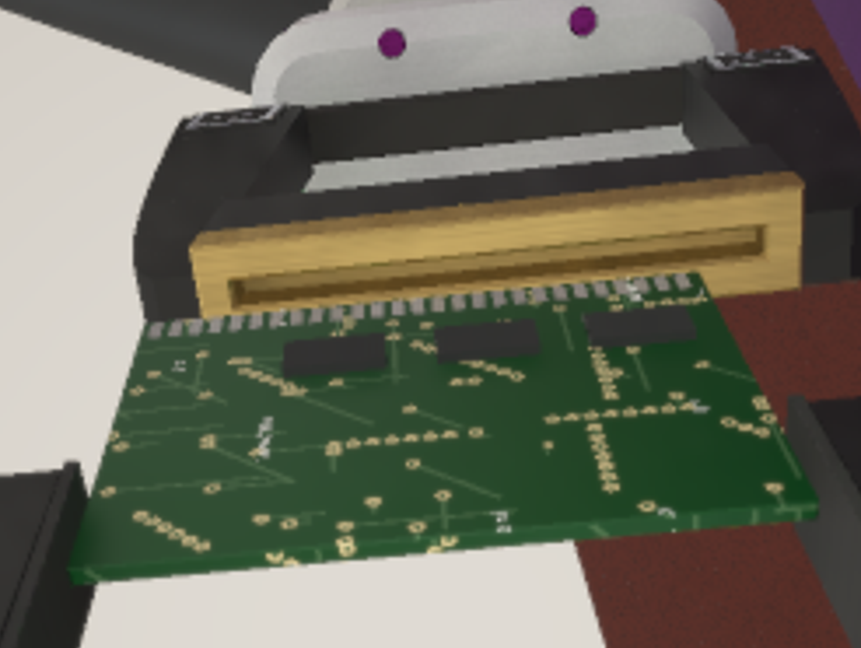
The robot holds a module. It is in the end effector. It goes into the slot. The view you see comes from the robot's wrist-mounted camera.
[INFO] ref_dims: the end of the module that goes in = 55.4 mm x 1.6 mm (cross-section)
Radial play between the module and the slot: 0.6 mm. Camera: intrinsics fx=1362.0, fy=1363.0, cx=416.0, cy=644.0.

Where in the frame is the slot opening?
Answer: (494, 269)
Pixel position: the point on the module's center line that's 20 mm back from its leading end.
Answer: (428, 394)
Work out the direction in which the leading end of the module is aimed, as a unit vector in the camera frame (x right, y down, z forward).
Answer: [-0.03, -0.60, 0.80]
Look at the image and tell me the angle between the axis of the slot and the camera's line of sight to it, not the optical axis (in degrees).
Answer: 15 degrees
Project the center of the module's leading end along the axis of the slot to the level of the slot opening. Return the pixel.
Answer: (424, 275)
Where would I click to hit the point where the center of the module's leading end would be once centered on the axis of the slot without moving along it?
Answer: (495, 297)
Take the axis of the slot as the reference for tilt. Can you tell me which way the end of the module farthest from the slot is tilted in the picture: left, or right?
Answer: Right
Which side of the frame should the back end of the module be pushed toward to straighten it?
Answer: Left
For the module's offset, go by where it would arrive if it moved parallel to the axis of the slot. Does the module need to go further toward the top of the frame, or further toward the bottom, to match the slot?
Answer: Further toward the top
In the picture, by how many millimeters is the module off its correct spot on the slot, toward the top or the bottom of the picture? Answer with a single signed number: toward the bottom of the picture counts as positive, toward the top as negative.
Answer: +1 mm
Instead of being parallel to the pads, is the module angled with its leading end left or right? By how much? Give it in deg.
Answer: 0 degrees
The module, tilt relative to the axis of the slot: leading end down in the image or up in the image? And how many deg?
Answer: Up, 6 degrees
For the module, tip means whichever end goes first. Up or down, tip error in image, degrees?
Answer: Up 6°
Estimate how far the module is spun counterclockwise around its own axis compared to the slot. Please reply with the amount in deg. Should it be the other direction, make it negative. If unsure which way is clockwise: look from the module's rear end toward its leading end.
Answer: -2
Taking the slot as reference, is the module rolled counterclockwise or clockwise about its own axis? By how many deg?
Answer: Clockwise, 2 degrees
